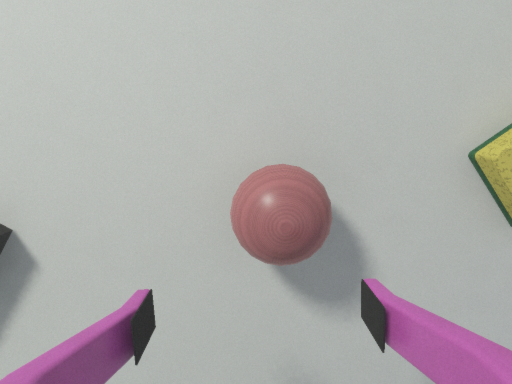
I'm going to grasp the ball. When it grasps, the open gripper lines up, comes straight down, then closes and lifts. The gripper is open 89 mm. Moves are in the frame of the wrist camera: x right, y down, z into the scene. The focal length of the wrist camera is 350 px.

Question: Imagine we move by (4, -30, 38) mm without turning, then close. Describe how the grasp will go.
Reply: It slips out of the fingers as they lift.
